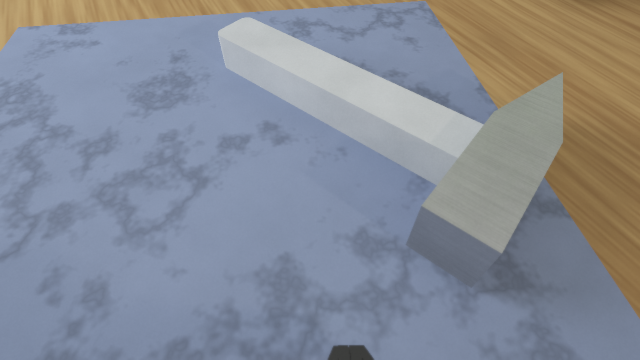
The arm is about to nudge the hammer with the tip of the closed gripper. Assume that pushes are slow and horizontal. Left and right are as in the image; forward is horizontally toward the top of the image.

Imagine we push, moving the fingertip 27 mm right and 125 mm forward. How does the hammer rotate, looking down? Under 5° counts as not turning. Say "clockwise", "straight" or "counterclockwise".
clockwise

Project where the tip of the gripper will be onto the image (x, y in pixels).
(385, 108)

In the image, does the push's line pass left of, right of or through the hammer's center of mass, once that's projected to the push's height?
Left of it
